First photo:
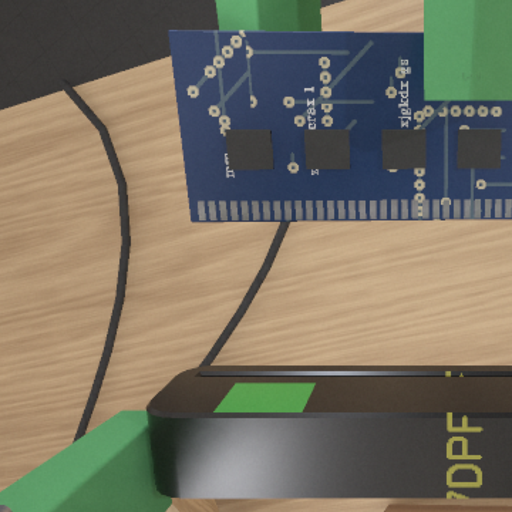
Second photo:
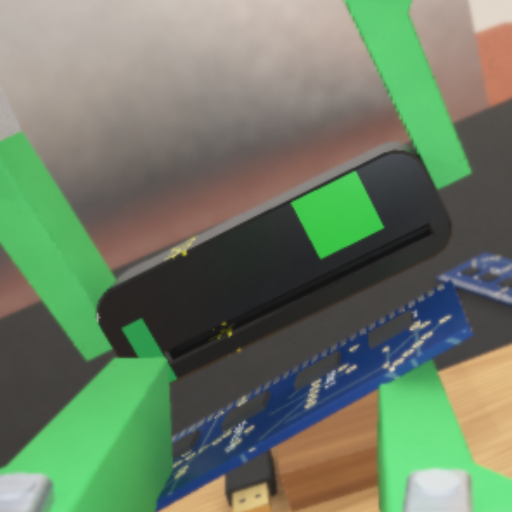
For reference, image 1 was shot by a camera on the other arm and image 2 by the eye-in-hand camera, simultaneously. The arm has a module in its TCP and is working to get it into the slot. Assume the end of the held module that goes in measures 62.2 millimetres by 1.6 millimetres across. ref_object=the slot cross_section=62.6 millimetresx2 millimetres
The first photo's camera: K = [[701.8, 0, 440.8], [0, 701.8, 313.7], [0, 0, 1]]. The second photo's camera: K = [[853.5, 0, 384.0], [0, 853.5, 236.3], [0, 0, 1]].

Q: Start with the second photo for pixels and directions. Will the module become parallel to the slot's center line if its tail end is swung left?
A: no
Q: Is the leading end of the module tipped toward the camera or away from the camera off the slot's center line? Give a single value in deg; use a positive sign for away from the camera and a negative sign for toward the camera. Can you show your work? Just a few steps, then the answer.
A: Leading end at (304, 366)
30 mm back along its center line: (285, 427)
If it were straight, that would be at (293, 440)
The difference has a component of 11.3 px toward the camera
At about 6.27 px/mm, that's 11.3 / 6.27 = 1.8 mm
Its tail end leans asin(1.8 / 30) = 3° that way, so its leading end points away from the camera
So: +3
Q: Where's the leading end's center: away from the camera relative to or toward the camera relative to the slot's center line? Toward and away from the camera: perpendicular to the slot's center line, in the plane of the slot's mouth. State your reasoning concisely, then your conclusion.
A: The second photo: leading end at (304, 366), slot at (298, 294)
The first photo: leading end at (357, 220), slot at (359, 374)
Let g be the gap along the axis, d the offset away from the second photo's camera, and s the offset to the right in the second photo
s ≈ 3.6 mm
In the second photo it looks 12.6 mm out along the axis: 0.29 g + 0.96 d - 0.03 s = 12.6
In the first photo it looks 29.5 mm out along the axis: 0.94 g + 0.25 d + 0.24 s = 29.5
Solving: g = 29.3 mm, d = 4.4 mm
So: away
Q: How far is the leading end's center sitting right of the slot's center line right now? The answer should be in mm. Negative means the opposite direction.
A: +3.6
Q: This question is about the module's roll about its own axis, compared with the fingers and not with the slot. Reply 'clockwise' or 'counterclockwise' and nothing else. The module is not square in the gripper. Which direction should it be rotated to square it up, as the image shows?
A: clockwise
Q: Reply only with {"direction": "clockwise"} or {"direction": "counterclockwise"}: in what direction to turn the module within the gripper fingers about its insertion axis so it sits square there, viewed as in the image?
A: {"direction": "clockwise"}
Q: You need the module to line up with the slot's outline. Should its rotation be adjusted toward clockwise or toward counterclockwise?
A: It should be adjusted toward clockwise.
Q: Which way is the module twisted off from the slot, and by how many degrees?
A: Counterclockwise, 4°
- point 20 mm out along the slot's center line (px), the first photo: (356, 274)
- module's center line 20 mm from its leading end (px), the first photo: (353, 112)
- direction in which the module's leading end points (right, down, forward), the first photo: [-0.01, 0.94, 0.35]
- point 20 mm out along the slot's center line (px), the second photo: (292, 324)
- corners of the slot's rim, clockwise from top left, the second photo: (170, 351), (425, 227), (429, 236), (174, 359)
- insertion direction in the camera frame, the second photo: [-0.04, -0.22, 0.98]
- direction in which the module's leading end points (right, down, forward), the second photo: [0.00, -0.15, 0.99]
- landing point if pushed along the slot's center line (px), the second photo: (311, 316)
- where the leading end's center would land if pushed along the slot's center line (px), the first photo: (362, 364)
